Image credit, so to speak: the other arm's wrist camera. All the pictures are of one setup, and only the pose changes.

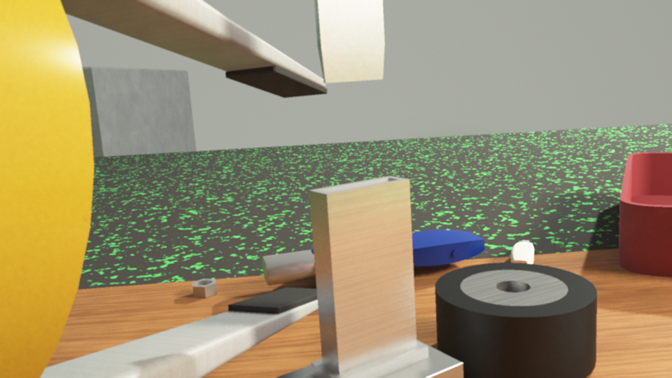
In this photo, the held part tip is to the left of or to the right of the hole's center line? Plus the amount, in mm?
0.0 mm
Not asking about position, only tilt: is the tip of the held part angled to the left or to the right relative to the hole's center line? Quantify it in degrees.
0°
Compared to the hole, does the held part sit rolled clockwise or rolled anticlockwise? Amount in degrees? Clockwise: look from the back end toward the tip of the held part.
0°
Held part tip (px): [354, 81]
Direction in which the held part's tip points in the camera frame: [0.07, 0.98, 0.18]

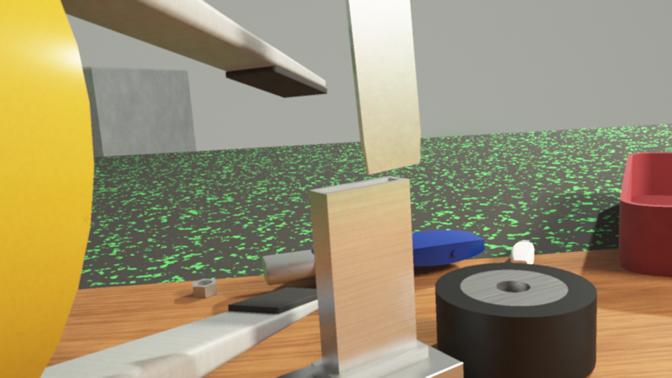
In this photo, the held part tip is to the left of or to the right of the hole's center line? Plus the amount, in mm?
Right, 8.3 mm
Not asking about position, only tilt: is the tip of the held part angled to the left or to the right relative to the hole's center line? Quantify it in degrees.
Right, 3°
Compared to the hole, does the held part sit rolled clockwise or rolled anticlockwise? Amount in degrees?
0°
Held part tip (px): [394, 168]
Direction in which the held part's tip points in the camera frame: [0.11, 0.97, 0.19]

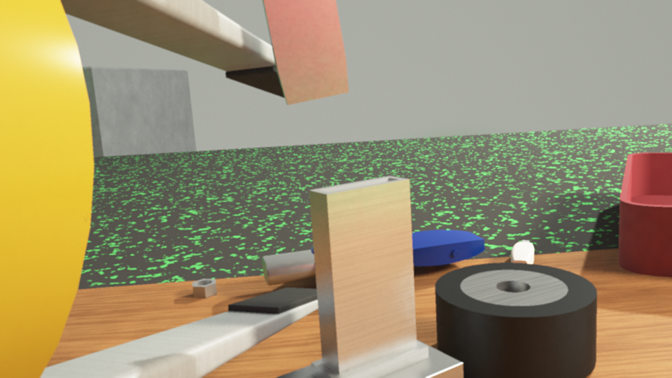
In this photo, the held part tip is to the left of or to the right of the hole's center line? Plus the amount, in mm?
Left, 8.7 mm
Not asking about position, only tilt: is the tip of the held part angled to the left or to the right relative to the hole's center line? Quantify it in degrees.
Right, 7°
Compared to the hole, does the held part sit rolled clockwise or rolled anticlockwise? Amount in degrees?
Clockwise, 15°
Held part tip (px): [318, 98]
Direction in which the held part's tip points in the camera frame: [0.18, 0.96, 0.22]

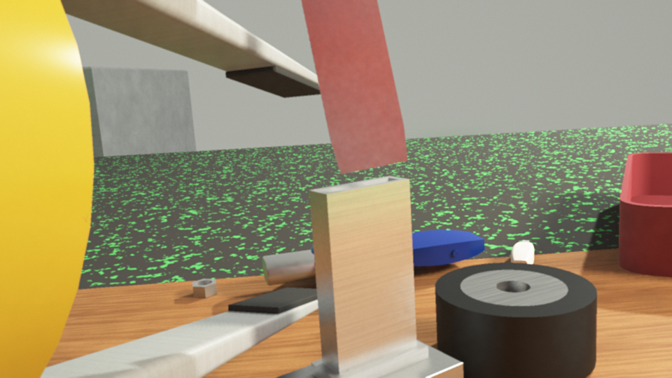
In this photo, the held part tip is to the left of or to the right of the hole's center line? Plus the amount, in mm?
Right, 3.5 mm
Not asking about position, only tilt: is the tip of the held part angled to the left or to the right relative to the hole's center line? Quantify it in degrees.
Right, 9°
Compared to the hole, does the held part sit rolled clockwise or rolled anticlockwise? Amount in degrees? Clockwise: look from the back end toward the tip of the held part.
Clockwise, 29°
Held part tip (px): [374, 167]
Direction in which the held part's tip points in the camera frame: [0.21, 0.98, -0.02]

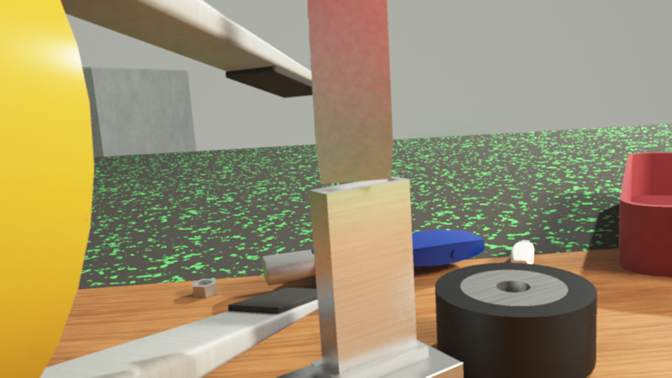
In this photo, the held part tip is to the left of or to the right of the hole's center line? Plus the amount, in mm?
Left, 0.9 mm
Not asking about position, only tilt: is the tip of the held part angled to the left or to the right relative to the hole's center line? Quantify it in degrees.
0°
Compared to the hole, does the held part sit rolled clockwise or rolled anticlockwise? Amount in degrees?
Clockwise, 25°
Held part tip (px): [356, 181]
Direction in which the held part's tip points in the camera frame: [0.06, 0.99, 0.15]

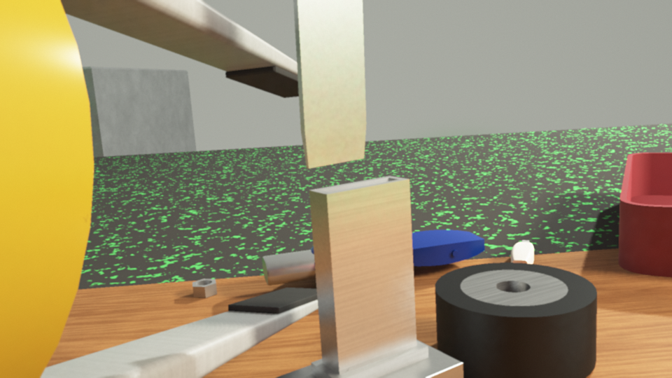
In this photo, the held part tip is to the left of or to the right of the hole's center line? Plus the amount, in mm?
Left, 5.2 mm
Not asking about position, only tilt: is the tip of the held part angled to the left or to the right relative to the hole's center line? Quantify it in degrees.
Left, 1°
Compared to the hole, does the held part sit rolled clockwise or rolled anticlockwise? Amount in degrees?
Anticlockwise, 5°
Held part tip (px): [336, 163]
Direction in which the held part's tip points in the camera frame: [0.04, 0.97, 0.22]

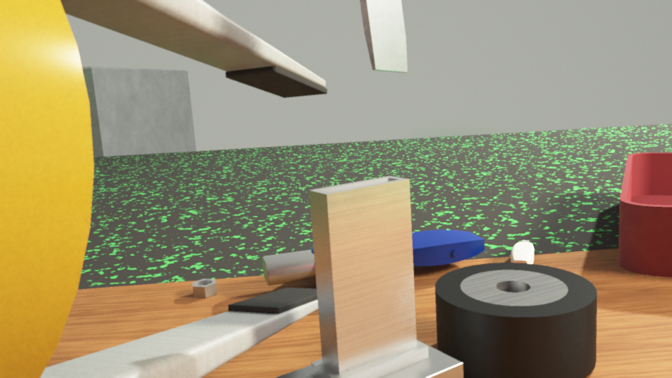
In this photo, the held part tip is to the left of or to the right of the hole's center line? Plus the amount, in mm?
Right, 8.3 mm
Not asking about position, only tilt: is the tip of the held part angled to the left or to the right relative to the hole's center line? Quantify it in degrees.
Right, 5°
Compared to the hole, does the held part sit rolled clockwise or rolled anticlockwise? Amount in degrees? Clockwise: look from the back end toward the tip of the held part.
Anticlockwise, 26°
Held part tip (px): [390, 71]
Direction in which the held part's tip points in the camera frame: [0.14, 0.99, 0.07]

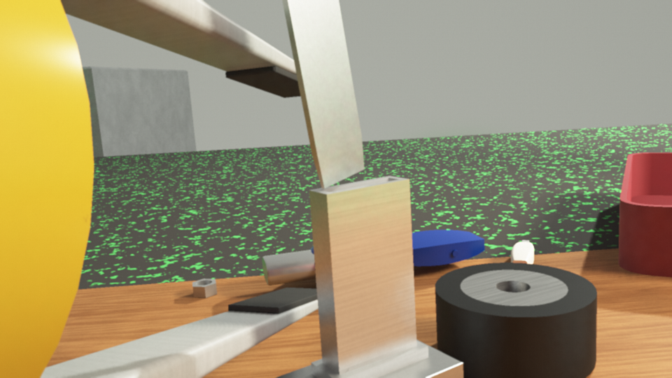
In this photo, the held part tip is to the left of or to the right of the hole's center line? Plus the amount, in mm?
Left, 3.7 mm
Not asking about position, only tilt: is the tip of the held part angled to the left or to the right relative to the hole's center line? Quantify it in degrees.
Right, 6°
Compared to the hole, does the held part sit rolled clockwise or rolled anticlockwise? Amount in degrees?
Anticlockwise, 19°
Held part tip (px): [344, 178]
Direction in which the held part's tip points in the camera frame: [0.18, 0.95, 0.24]
